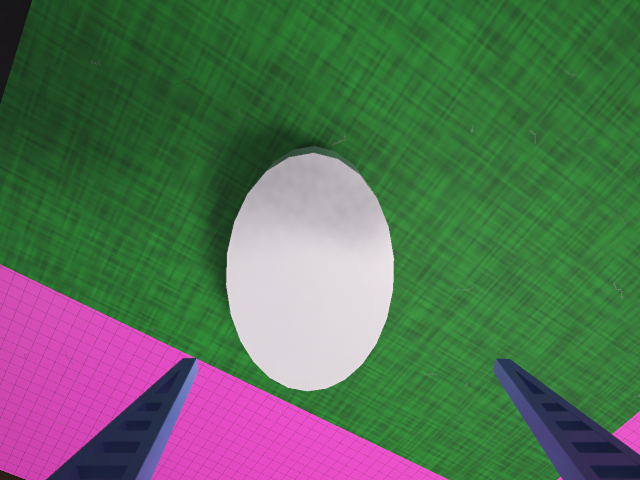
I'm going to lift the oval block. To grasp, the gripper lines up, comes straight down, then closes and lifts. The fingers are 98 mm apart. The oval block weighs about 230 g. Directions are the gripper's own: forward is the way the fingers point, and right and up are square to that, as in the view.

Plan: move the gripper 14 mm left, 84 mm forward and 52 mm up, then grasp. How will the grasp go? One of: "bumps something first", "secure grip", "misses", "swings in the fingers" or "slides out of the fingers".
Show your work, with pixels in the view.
Open fingertips: [210, 165] and [406, 166]
Their height above the table: 8 mm
Way in: clear.
The fingers overlap it by 22 mm from their tips.
They meet a corner or a slope.
That's too steep for friction to hold.
Answer: slides out of the fingers
